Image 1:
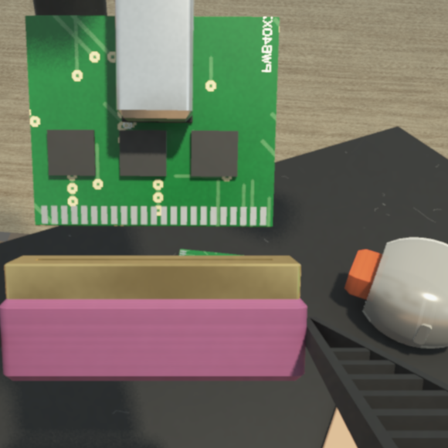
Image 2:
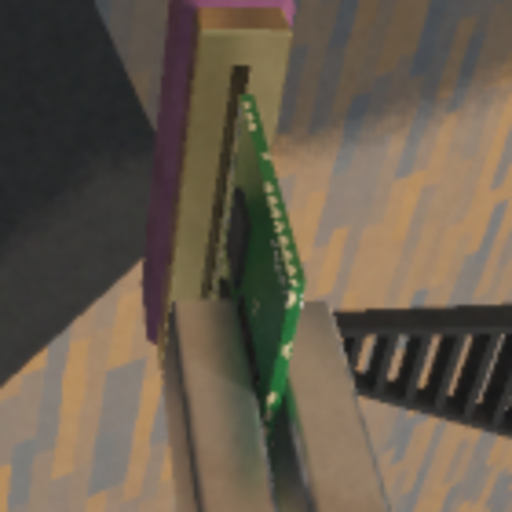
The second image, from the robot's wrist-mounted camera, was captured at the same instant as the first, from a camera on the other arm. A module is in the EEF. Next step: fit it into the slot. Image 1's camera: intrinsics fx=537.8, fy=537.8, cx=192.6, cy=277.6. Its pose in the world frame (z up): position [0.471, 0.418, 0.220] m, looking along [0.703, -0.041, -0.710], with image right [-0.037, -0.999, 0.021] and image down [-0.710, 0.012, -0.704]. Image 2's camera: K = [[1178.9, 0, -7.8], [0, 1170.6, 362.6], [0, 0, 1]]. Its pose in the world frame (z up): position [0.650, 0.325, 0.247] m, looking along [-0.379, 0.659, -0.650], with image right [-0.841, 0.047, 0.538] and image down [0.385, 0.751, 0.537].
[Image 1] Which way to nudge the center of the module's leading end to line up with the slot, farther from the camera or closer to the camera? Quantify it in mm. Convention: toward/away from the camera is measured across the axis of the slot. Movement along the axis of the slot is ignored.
Closer, 0.1 mm
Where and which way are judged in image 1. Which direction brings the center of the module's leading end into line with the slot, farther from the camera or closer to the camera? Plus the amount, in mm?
Closer, 0.1 mm
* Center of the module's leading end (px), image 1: (154, 226)
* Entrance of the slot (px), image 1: (154, 259)
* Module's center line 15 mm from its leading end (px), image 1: (153, 150)
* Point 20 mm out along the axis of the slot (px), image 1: (153, 159)
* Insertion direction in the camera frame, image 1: [0.00, 0.98, 0.18]
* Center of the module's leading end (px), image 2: (223, 249)
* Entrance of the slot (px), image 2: (218, 221)
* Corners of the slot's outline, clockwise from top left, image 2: (232, 65), (250, 66), (207, 350), (192, 350)
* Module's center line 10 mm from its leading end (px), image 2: (231, 293)
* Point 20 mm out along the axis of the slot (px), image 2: (235, 308)
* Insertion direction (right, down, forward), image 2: [0.04, -0.66, 0.75]
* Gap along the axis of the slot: 6.9 mm
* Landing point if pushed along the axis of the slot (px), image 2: (217, 221)
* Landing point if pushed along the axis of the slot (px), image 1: (154, 259)
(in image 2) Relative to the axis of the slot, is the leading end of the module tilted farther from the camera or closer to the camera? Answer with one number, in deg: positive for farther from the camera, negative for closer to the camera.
0
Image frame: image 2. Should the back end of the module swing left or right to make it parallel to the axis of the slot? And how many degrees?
0°
